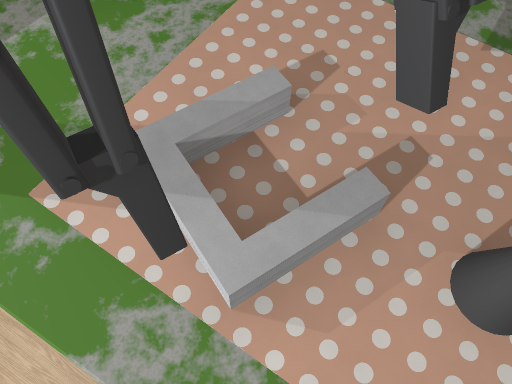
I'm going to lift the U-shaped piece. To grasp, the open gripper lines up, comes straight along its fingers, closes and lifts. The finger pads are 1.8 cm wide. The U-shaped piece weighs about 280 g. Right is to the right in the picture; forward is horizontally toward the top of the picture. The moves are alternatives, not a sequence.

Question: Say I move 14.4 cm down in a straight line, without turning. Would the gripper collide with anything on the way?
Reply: Yes

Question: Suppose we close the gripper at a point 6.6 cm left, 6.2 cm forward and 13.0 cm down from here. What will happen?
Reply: It's held firmly, and lifts cleanly.

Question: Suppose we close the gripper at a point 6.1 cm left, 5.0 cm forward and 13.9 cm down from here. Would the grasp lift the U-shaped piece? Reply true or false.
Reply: true

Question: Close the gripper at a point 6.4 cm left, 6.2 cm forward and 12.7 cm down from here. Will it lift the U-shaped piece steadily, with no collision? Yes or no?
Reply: Yes

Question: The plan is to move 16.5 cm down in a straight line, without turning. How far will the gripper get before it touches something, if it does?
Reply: About 12.4 cm

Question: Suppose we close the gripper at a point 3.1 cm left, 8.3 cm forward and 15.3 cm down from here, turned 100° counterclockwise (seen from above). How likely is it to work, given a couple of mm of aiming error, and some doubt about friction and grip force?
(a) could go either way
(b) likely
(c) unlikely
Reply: c

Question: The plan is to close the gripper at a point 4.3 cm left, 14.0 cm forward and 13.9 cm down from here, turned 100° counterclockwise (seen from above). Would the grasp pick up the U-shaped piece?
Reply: Yes.

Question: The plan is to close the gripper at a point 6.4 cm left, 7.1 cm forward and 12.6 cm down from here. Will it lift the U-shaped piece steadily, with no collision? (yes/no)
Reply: yes

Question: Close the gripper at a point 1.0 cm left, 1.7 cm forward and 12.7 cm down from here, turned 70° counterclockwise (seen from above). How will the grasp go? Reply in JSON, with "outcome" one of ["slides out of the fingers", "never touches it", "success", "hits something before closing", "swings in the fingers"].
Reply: {"outcome": "slides out of the fingers"}

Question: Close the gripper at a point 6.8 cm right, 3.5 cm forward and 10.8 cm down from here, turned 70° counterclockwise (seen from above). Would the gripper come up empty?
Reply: Yes.

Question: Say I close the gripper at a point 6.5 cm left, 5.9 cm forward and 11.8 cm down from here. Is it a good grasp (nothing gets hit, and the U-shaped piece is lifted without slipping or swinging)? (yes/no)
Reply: no
